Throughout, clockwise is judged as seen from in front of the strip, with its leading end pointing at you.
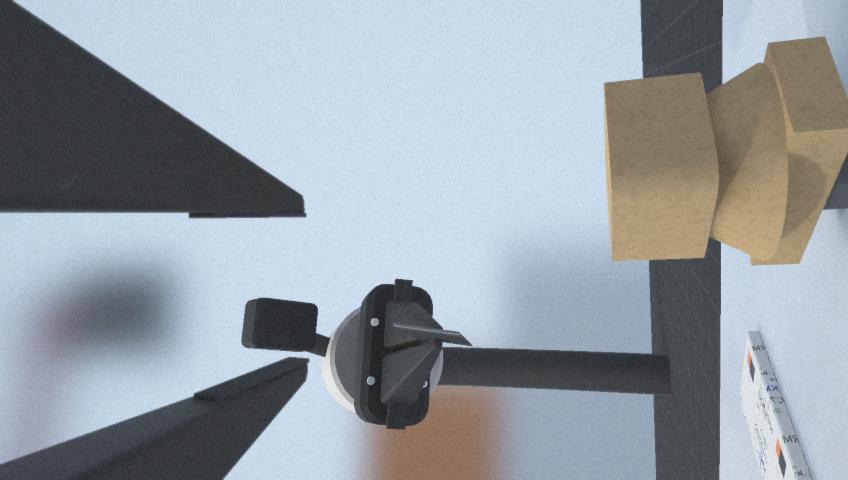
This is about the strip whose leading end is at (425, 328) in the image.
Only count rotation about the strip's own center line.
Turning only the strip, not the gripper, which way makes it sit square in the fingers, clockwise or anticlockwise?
Anticlockwise

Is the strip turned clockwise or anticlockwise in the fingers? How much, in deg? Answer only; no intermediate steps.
6.4° clockwise
